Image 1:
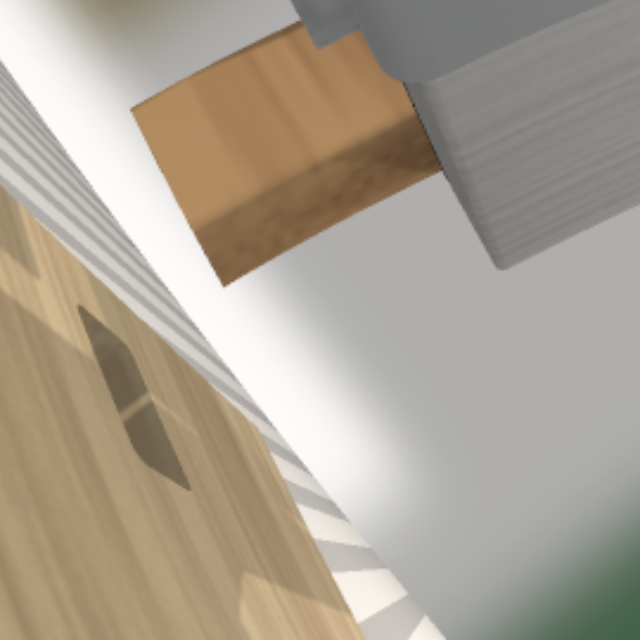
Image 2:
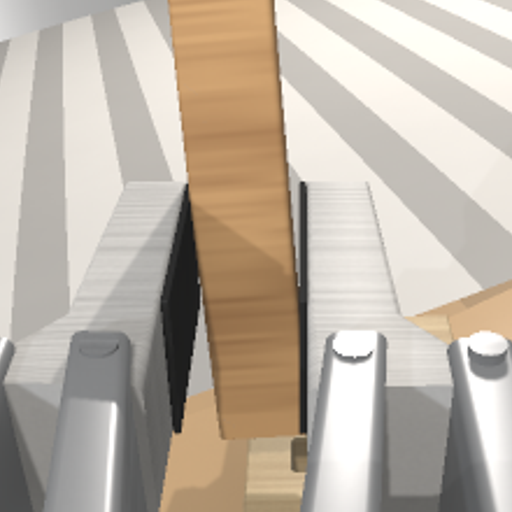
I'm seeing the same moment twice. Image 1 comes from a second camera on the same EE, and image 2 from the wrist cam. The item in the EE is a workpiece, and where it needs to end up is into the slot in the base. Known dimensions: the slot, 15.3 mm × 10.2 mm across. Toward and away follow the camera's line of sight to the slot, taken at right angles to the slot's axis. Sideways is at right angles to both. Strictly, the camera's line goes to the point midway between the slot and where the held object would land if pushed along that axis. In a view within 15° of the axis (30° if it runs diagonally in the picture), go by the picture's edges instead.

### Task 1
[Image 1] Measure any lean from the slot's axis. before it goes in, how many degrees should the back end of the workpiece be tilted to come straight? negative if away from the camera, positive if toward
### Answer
+6°
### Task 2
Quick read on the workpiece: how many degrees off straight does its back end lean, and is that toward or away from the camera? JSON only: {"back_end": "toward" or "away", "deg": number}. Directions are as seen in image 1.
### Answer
{"back_end": "away", "deg": 6}
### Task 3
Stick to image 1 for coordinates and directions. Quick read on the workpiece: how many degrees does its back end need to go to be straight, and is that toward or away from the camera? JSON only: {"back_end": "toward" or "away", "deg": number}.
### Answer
{"back_end": "toward", "deg": 6}
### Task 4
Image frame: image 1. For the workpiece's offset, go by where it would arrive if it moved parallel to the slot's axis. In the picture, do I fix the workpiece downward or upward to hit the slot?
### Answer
Fix it downward in the picture.
